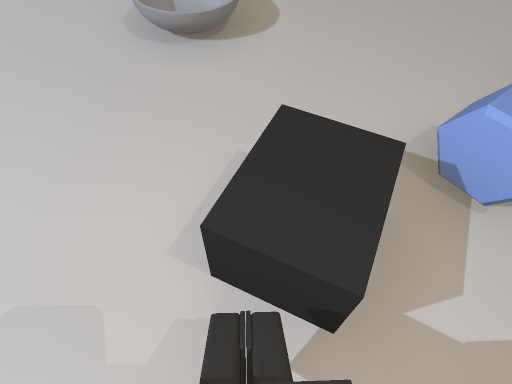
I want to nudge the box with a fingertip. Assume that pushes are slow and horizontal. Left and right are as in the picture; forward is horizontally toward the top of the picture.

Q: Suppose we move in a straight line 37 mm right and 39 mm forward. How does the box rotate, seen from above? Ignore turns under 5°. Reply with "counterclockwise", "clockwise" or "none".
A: counterclockwise

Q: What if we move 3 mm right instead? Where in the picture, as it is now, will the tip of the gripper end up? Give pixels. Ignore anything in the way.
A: (255, 344)

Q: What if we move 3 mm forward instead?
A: (246, 333)
